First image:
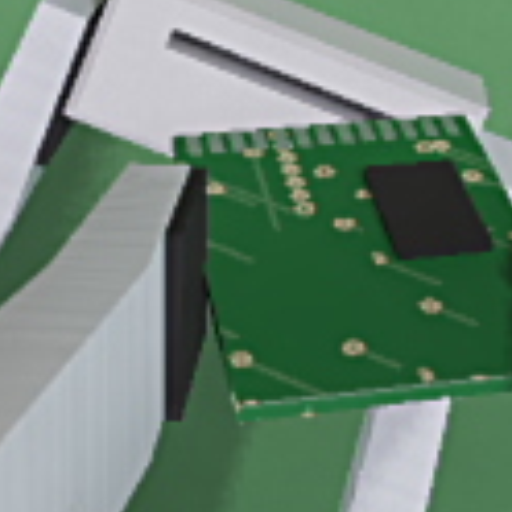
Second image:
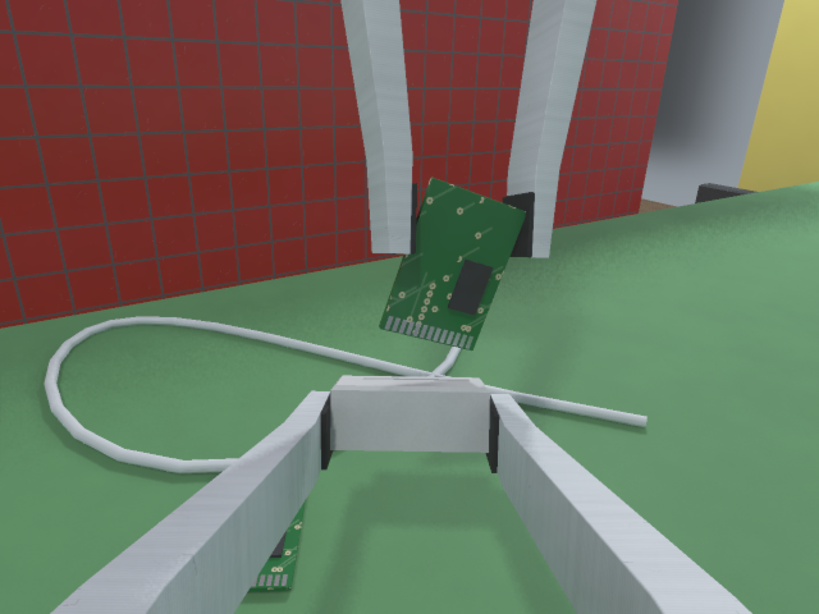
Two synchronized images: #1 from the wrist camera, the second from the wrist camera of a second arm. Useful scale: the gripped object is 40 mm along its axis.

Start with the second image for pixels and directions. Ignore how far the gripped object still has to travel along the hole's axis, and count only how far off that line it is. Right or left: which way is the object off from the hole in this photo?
It's off to the right.
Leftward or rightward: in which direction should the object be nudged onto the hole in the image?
Leftward
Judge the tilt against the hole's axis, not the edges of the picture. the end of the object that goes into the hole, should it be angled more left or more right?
right
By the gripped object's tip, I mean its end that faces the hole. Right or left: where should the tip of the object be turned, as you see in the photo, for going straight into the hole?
right
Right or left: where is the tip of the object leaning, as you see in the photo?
left
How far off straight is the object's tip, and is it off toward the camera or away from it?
10°, away from the camera
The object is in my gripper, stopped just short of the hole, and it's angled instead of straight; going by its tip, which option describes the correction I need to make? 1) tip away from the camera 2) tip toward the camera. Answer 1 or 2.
2
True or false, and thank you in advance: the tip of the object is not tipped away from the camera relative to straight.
False
